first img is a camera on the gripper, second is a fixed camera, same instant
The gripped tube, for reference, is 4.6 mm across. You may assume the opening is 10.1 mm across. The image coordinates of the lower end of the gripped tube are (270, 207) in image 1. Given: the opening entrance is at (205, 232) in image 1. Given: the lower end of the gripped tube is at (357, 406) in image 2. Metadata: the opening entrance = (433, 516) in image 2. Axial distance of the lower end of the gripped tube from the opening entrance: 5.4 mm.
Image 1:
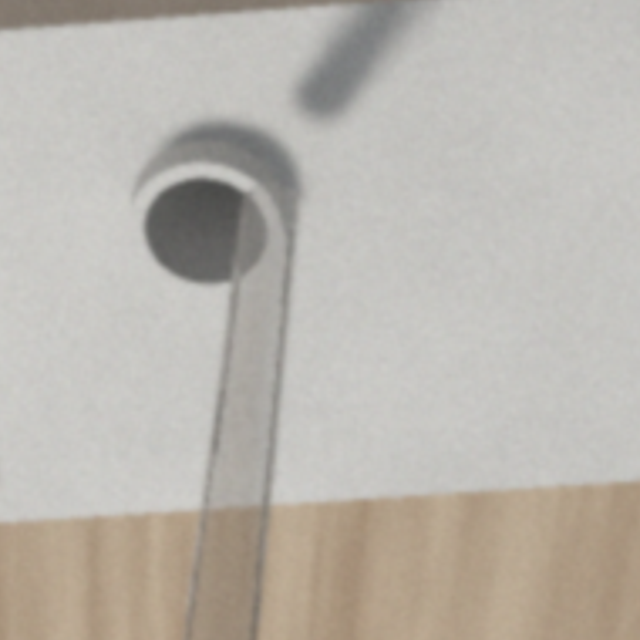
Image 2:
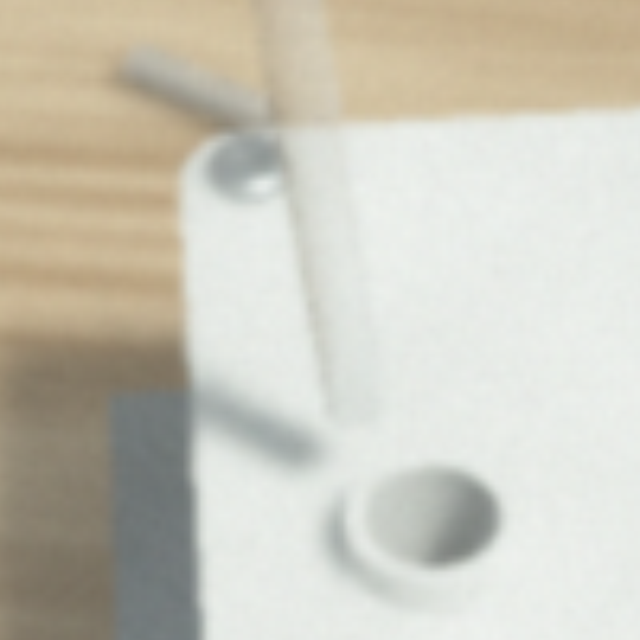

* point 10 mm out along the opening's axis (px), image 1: (197, 301)
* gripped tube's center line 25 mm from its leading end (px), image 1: (253, 361)
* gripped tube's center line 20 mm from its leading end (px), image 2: (321, 203)
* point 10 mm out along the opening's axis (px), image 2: (434, 421)
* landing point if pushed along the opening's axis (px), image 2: (357, 456)
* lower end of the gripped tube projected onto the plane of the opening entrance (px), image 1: (274, 171)

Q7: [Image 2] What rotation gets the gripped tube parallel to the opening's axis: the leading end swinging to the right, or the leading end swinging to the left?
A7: left

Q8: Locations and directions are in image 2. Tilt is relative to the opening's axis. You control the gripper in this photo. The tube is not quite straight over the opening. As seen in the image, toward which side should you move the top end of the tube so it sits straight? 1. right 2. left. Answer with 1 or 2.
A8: 1

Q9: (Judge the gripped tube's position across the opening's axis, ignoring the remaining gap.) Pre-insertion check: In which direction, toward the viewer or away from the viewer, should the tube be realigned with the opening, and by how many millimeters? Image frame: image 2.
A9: Toward the viewer, 5.9 mm

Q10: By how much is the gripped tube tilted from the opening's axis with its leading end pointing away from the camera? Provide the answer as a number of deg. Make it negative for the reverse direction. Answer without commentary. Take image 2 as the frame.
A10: 0
